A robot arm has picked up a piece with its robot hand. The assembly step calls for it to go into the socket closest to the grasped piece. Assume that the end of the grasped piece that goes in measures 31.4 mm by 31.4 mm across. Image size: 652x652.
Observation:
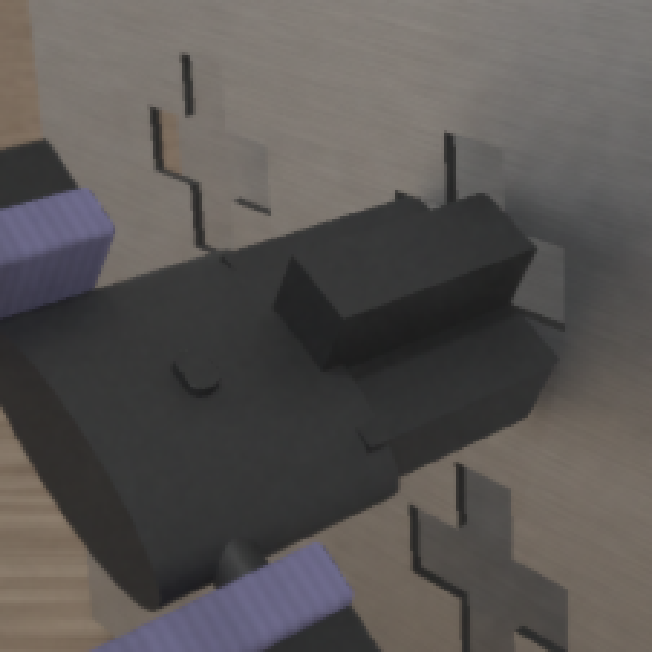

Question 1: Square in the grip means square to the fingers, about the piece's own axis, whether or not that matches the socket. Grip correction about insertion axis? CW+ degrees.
+5°

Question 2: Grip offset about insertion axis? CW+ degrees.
-5°

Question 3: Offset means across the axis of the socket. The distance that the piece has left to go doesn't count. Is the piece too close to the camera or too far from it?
Too far

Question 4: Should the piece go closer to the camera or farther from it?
Closer

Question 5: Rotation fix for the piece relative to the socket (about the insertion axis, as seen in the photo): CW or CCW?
CCW

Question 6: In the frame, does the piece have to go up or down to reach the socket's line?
It has to go up in the frame.
